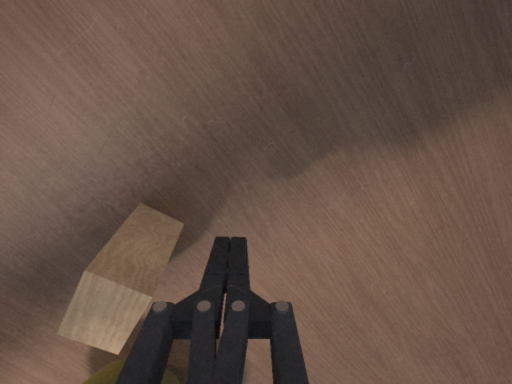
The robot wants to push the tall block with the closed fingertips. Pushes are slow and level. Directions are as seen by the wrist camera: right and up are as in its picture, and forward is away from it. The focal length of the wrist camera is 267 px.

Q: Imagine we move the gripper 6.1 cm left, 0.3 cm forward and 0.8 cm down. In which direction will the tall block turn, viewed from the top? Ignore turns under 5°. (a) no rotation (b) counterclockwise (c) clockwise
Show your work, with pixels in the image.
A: The push goes from (230, 246) to (112, 260).
In the image, it goes mostly left.
The center of mass is at (130, 270). Projected to the push's height, it's at (119, 288).
The push's line passes above the center of mass.
Pushing left, above the center of mass, turns it counterclockwise.
Answer: b

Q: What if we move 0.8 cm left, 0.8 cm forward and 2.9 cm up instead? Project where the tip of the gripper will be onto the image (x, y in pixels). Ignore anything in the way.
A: (217, 188)

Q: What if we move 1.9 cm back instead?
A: (226, 255)

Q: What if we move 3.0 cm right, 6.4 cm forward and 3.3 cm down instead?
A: (279, 273)

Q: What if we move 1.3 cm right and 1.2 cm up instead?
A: (255, 223)

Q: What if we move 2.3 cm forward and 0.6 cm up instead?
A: (234, 229)

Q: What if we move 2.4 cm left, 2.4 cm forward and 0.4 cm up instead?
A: (195, 231)

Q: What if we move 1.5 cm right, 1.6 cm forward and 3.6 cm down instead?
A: (259, 305)
